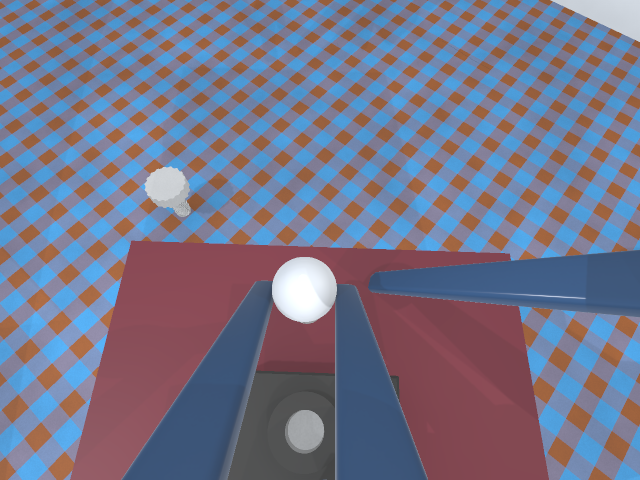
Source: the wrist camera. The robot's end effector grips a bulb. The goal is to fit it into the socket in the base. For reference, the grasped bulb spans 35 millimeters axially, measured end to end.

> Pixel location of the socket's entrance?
[304, 431]

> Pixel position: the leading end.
[307, 308]

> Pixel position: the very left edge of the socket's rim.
[284, 431]

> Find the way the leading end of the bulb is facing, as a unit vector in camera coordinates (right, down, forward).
[0.00, 0.40, 0.92]

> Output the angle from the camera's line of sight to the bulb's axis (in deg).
14.1

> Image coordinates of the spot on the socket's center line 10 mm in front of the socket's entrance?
[303, 432]

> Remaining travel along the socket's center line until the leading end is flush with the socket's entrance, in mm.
Can't tell exactly when looking along the axis: probably 0 to 7 mm. A side view would settle it.

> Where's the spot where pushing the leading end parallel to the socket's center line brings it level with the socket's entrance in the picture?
[307, 309]

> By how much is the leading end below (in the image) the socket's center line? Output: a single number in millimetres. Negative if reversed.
-41.3

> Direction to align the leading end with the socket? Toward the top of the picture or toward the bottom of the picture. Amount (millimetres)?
41.3 mm down

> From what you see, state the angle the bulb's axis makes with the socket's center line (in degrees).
0.0
